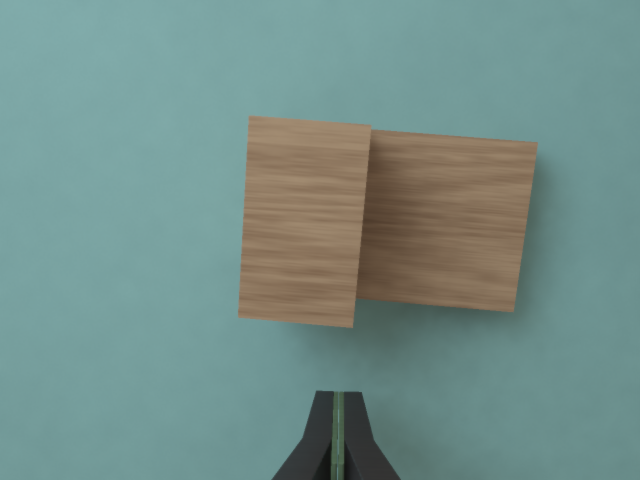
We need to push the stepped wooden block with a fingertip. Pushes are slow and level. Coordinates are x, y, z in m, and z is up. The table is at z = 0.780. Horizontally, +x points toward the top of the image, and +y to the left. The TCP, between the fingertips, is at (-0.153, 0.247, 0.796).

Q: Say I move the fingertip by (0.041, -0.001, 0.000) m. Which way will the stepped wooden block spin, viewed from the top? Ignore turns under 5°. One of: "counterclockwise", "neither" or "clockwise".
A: neither

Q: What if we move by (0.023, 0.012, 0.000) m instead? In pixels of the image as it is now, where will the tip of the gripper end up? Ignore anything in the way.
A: (296, 332)
